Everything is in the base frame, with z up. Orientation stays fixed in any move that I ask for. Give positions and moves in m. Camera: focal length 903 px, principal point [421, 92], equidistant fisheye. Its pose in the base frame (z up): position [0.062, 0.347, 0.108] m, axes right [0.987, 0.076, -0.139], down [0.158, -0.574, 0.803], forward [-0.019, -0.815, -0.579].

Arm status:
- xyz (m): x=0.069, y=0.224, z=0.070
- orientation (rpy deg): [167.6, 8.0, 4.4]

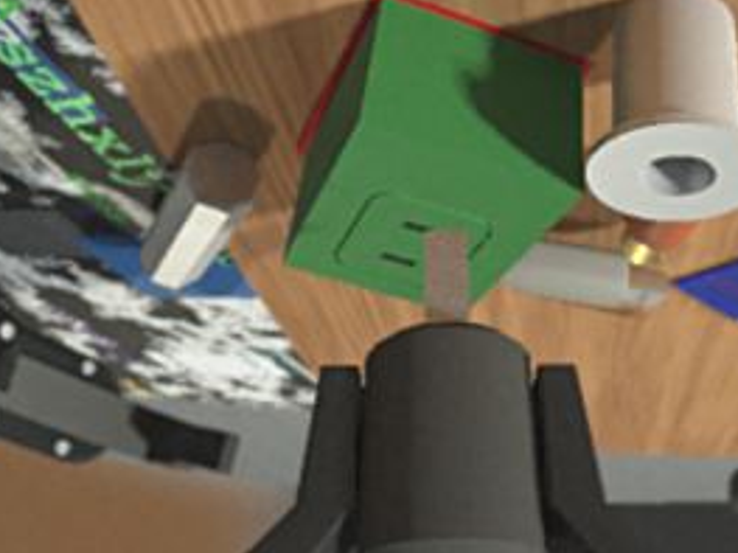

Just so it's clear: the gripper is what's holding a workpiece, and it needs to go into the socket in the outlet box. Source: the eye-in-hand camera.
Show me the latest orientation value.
[167.6, 8.0, 4.4]
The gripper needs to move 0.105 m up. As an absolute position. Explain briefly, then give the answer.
Now at x=0.069, y=0.224, z=0.070
Move by x=0.000, y=0.000, z=0.105
x: 0.069 + 0.000 = 0.069
y: 0.224 + 0.000 = 0.224
z: 0.070 + 0.105 = 0.175
Answer: x=0.069, y=0.224, z=0.175
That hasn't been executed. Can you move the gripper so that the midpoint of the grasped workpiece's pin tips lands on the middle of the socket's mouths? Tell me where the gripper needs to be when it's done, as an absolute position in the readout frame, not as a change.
x=0.063, y=0.198, z=0.056
